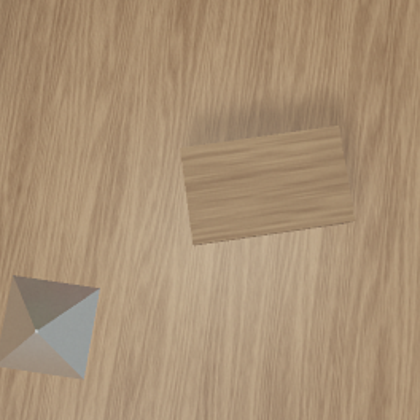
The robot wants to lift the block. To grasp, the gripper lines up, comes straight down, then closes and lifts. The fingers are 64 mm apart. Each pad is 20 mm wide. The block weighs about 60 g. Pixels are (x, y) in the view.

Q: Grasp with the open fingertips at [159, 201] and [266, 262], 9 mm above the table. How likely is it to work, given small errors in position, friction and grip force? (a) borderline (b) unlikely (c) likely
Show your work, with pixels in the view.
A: Way in: clear.
The fingers overlap it by 17 mm from their tips.
They meet a corner or a slope.
That's too steep for friction to hold.
Answer: b
